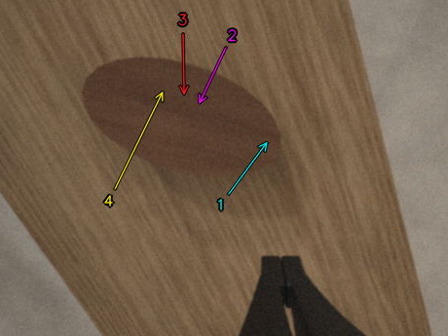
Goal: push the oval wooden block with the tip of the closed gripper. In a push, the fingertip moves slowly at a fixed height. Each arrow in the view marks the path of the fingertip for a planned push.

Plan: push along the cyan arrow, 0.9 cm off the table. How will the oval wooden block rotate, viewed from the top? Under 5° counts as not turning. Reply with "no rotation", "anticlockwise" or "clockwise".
anticlockwise
